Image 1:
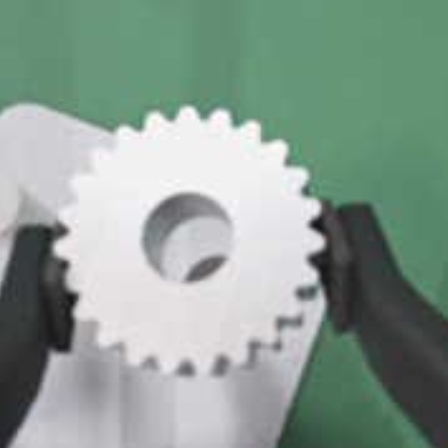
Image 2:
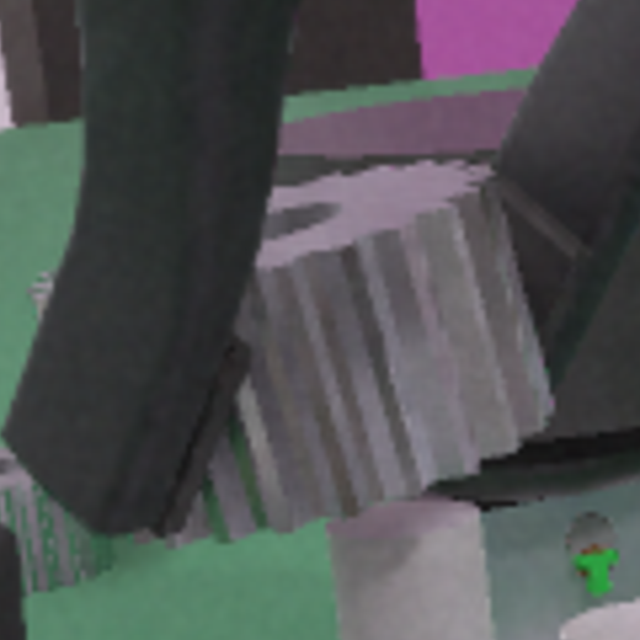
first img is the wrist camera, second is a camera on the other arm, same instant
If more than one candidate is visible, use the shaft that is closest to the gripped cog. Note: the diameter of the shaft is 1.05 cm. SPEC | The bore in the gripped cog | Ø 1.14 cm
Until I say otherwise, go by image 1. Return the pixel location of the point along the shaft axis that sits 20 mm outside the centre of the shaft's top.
(222, 285)
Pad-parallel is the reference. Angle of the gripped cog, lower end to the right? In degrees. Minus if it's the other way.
7
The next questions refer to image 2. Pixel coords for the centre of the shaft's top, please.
(402, 518)
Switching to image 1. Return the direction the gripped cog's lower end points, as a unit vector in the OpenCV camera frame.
[0.11, 0.26, 0.96]
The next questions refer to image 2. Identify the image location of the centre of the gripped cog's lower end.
(330, 462)
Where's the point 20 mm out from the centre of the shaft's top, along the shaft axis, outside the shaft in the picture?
(367, 224)
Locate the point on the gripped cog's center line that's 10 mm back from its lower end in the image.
(288, 321)
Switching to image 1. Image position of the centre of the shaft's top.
(219, 292)
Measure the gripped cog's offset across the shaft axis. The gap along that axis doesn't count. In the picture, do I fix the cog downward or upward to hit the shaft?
Fix it downward in the picture.
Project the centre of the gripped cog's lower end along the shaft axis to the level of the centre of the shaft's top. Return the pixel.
(204, 261)
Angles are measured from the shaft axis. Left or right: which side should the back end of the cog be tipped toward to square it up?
Right
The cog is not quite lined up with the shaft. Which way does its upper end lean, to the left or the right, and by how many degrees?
To the left, 7°
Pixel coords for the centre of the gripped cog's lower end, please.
(204, 259)
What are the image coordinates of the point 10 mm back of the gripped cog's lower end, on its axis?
(194, 246)
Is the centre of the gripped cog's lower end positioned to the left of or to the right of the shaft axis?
left
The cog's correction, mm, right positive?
2.0 mm
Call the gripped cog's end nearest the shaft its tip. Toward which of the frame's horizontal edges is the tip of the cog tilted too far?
Toward the bottom edge
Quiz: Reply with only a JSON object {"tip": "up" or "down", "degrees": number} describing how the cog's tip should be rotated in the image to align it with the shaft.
{"tip": "up", "degrees": 5}
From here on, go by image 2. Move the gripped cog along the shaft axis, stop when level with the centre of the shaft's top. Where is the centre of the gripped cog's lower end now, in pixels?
(337, 519)
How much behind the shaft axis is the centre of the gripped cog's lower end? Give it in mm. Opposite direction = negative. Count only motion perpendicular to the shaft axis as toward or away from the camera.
1.8
